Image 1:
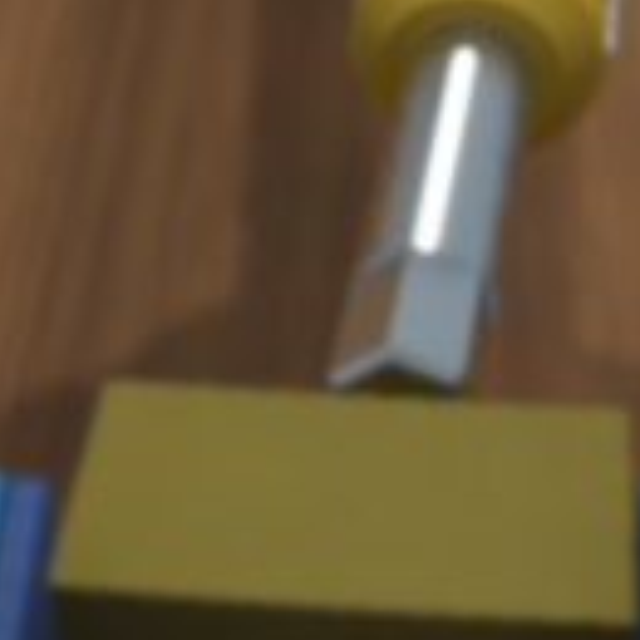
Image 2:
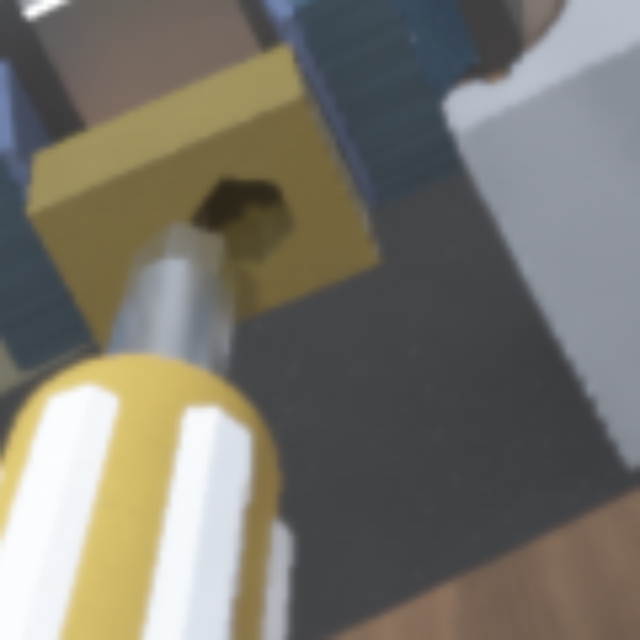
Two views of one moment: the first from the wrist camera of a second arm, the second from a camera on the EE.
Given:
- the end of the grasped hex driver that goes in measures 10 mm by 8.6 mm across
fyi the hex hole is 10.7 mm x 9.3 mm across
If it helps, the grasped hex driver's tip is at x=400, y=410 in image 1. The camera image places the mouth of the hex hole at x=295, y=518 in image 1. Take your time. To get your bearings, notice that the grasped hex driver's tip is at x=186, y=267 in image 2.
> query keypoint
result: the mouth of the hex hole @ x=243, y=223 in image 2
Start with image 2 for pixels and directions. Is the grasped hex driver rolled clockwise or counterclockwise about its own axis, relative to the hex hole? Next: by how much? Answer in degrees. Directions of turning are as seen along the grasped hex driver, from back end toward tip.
11° clockwise
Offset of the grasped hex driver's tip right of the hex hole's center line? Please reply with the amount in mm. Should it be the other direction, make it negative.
-6
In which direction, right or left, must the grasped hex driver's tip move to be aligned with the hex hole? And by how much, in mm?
6 mm right
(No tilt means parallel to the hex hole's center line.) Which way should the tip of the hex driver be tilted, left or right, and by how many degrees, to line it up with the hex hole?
Left, 6 degrees
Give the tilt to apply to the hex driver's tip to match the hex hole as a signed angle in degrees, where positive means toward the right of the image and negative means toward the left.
-6°
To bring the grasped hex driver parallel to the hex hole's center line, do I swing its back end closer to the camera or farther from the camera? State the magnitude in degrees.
2° farther
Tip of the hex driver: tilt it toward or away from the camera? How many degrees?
Toward, 2°
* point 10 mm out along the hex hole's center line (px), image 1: x=313, y=409
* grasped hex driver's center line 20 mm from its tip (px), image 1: x=442, y=212
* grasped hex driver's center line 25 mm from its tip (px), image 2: x=161, y=385
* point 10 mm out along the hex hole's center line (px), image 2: x=249, y=265
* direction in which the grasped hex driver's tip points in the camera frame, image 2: [0.13, -0.53, 0.84]
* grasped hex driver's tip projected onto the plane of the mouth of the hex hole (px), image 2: x=184, y=231
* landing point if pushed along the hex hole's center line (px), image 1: x=391, y=504
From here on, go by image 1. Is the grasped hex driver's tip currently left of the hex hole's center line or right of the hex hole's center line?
right
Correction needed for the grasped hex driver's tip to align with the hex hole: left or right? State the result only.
left
